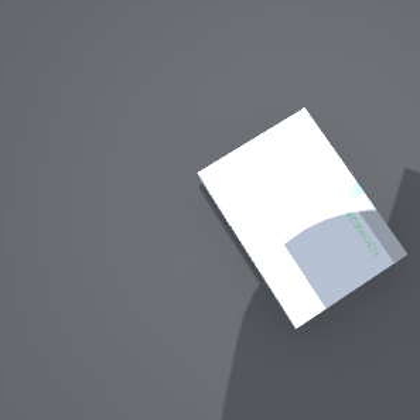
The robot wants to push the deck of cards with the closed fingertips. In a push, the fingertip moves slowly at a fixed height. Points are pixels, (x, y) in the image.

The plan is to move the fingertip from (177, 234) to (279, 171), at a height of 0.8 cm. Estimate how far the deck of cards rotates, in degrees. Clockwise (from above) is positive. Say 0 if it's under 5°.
39
